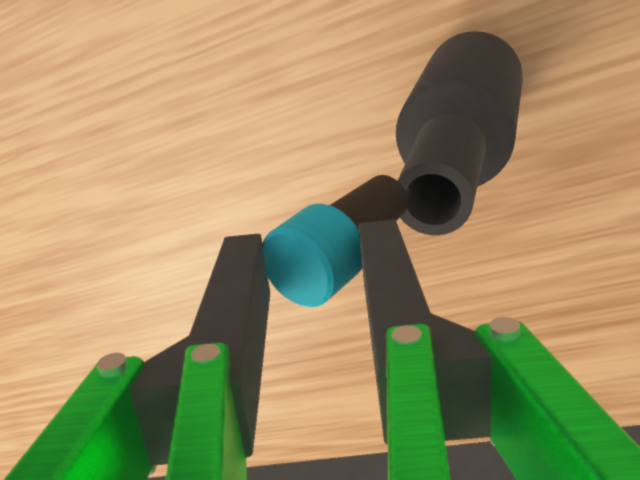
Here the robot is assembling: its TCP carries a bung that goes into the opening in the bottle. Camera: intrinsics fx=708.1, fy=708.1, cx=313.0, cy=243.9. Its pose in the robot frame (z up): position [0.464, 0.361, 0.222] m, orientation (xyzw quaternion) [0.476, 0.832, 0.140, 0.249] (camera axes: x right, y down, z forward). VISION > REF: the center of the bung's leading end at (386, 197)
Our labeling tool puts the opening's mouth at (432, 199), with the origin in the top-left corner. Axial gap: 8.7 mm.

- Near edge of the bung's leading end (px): (393, 177)
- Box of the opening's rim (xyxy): [404, 173, 461, 225]
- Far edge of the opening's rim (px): (422, 222)
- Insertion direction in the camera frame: [0.28, -0.47, 0.84]
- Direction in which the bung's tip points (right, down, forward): [0.57, -0.44, 0.69]
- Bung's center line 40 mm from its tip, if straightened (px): (349, 276)
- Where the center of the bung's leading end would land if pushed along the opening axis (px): (393, 183)

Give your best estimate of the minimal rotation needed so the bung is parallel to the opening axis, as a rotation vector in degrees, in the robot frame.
[-16, -11, 0]

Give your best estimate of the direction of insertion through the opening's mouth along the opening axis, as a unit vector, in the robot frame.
[0.00, 0.00, -1.00]

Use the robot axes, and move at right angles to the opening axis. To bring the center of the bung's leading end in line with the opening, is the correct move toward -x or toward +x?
-x

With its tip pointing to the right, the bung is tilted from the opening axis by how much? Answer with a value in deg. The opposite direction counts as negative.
17

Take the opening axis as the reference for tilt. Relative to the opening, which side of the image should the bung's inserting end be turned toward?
Left

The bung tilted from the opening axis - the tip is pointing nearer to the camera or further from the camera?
Nearer

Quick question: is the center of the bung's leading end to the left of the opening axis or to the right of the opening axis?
Left

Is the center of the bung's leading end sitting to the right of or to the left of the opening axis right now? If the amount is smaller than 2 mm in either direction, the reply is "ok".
Left

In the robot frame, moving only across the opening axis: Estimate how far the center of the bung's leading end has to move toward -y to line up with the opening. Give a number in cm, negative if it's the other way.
-1.11
